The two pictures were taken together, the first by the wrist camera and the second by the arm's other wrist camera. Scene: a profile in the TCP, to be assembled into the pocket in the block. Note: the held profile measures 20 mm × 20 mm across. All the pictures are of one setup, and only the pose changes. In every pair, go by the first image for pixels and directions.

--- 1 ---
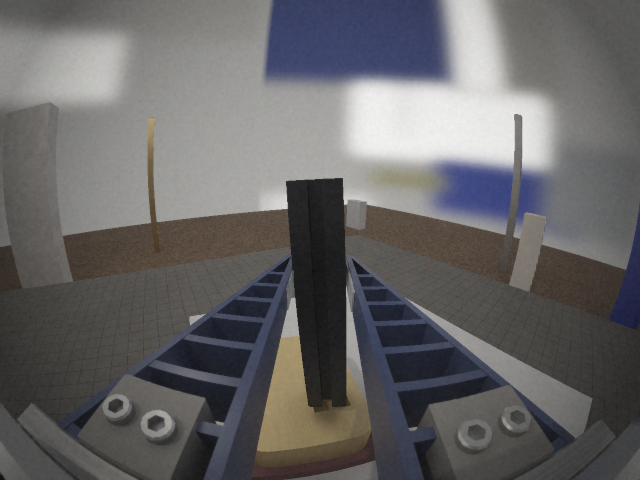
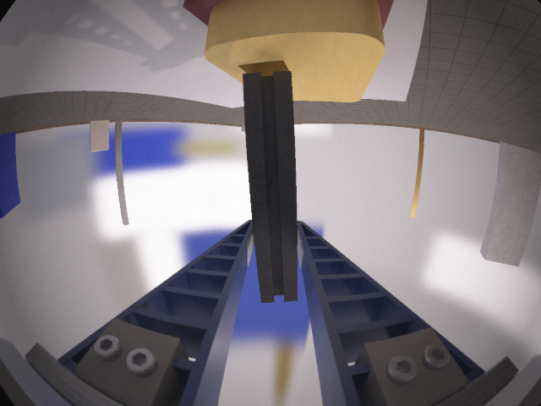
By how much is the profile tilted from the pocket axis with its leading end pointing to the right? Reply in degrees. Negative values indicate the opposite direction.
5
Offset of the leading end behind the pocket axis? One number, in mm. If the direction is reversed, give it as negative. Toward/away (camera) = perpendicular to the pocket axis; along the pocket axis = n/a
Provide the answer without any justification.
-2.5
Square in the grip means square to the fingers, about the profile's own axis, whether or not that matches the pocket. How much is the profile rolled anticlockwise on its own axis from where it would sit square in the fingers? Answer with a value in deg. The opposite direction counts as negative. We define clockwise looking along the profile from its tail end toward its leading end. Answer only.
-2
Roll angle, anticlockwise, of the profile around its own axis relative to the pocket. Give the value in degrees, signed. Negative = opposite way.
-17
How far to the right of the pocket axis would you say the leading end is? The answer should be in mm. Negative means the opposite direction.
-0.4
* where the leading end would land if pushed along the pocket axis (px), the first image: (327, 399)

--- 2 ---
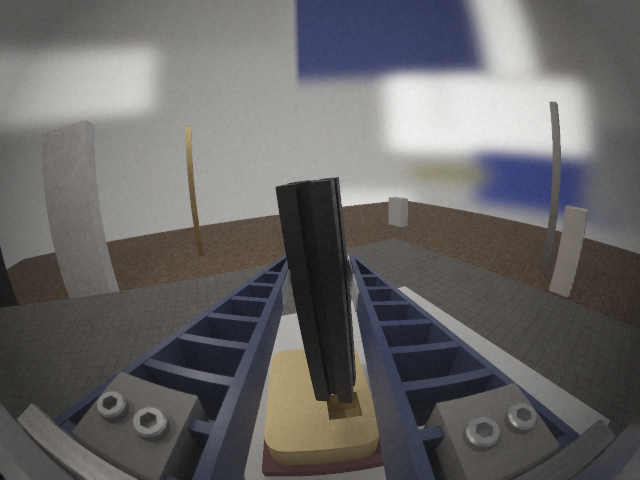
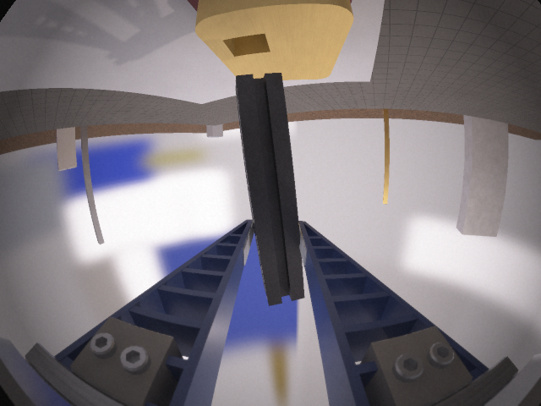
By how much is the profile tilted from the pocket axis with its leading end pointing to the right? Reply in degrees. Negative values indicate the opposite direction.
4
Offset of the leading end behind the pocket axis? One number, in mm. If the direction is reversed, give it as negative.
-4.2
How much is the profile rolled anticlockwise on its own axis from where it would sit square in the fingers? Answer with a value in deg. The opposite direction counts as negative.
-11
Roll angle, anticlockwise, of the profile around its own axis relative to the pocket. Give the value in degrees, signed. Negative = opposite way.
-17
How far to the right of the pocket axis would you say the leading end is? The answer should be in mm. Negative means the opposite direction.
-4.1
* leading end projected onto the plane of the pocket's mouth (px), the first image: (337, 410)

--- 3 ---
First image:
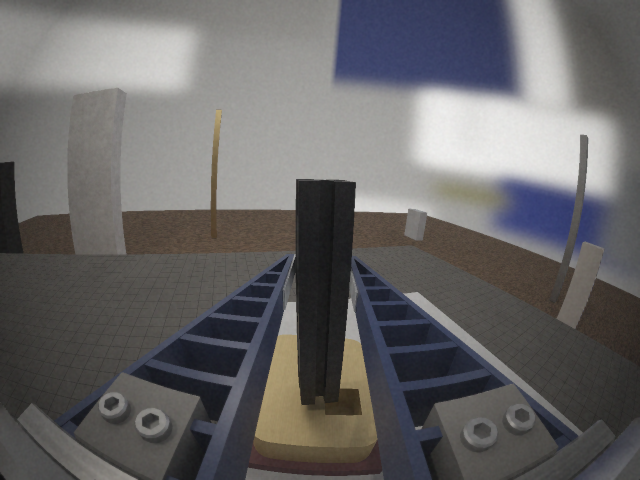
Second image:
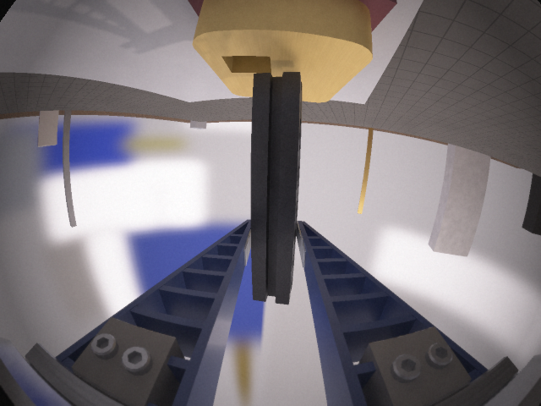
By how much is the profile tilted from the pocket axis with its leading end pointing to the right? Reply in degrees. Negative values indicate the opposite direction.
3
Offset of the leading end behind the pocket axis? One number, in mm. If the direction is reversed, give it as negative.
0.7
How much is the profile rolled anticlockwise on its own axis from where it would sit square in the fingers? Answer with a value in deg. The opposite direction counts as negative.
9
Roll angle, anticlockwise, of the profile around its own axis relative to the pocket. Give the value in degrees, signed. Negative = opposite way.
9
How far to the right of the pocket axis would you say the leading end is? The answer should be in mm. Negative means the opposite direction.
-15.3
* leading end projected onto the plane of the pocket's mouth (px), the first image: (316, 396)

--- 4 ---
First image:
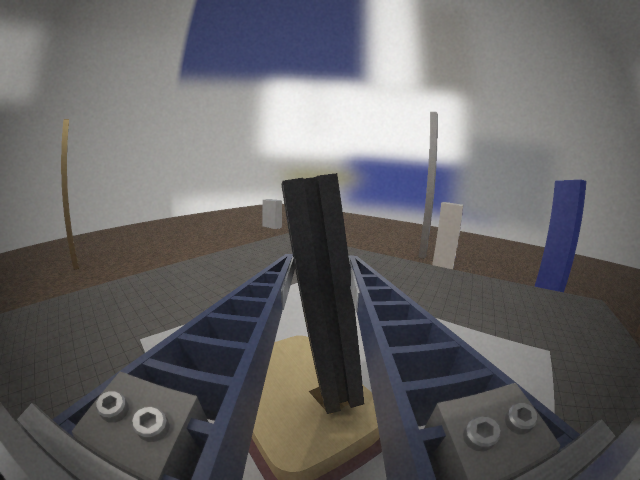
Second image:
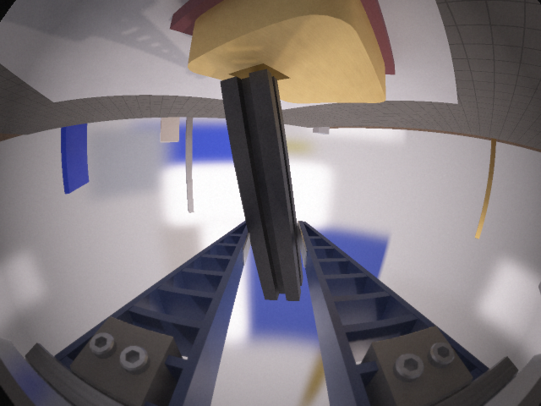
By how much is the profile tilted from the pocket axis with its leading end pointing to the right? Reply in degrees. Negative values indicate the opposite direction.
11
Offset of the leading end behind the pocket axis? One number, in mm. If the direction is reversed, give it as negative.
-3.8
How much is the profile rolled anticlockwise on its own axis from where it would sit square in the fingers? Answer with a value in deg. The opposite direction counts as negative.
11
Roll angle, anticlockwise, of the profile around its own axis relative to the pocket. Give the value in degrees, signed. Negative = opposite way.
-23
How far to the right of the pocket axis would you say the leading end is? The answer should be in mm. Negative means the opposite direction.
4.1
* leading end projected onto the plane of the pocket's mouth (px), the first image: (340, 401)

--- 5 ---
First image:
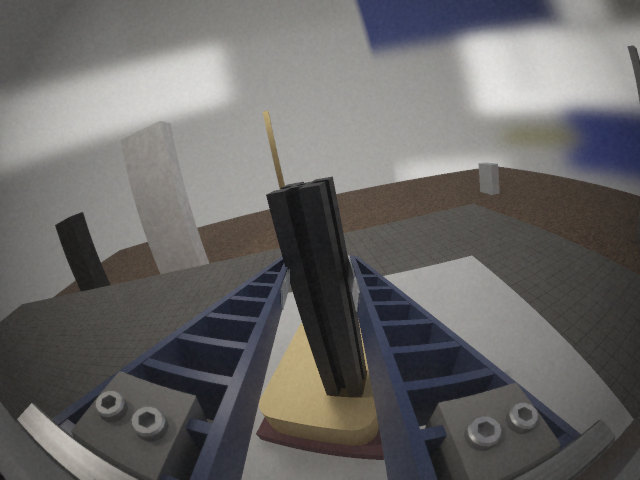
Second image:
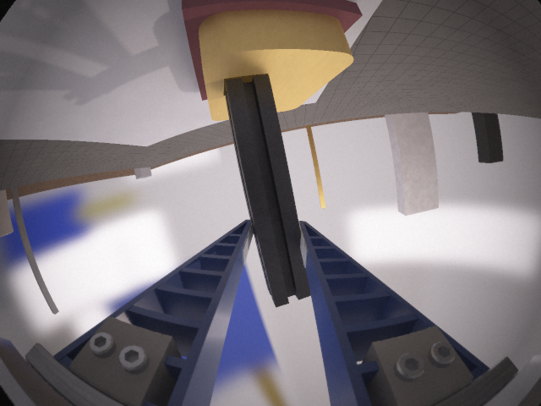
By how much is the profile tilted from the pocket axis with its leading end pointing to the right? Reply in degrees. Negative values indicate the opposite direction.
0
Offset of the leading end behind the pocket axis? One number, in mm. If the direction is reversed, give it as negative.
0.0
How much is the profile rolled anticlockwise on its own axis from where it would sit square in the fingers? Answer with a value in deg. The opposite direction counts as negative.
-15
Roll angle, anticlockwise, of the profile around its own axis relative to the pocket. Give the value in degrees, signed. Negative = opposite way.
0
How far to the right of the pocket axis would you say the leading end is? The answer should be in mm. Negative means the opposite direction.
-0.3
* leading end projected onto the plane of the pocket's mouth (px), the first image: (347, 383)
